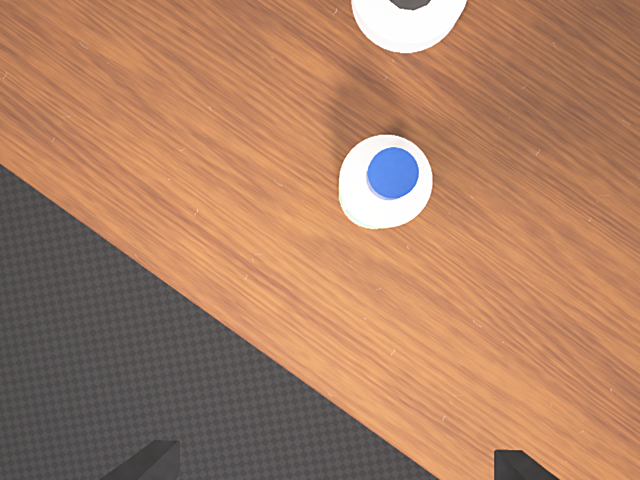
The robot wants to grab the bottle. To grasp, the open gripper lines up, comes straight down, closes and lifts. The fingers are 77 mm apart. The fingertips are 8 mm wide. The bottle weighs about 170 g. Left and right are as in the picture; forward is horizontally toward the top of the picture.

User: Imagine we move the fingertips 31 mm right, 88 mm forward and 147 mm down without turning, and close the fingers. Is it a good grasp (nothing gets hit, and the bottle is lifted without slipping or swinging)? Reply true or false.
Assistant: true
